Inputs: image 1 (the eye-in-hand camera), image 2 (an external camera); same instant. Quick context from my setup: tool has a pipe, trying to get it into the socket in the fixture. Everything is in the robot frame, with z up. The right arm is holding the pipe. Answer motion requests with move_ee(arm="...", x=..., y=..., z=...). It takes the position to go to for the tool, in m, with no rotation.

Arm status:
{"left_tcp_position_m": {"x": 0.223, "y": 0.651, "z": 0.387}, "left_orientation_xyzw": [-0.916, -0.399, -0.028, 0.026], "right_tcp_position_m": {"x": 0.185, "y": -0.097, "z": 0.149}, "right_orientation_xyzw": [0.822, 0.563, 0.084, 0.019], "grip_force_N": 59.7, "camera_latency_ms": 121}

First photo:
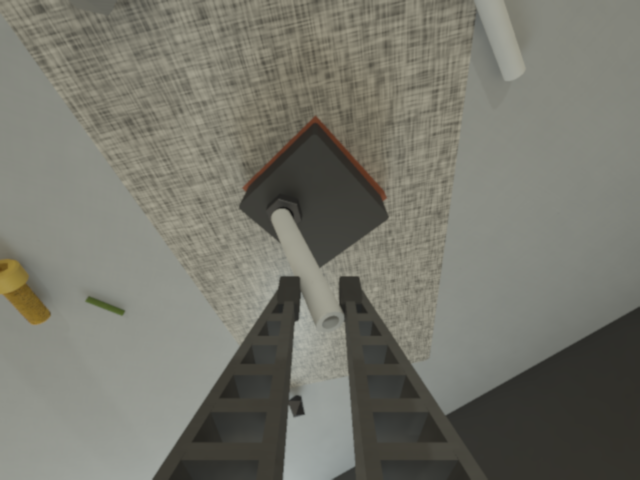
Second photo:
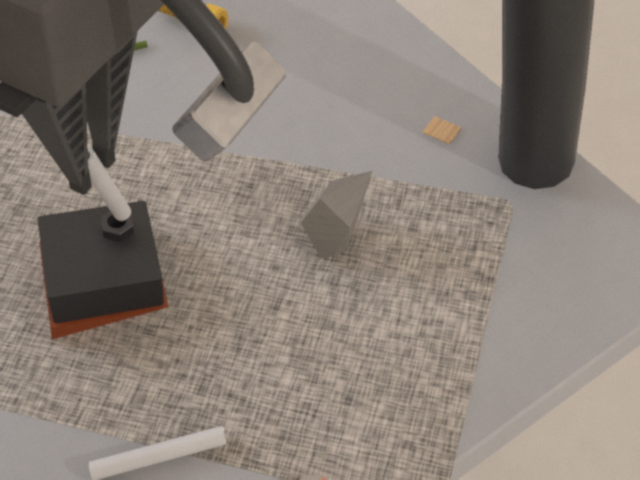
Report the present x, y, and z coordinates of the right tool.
{"x": 0.185, "y": -0.097, "z": 0.149}

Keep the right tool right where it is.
move_ee(arm="right", x=0.185, y=-0.097, z=0.149)
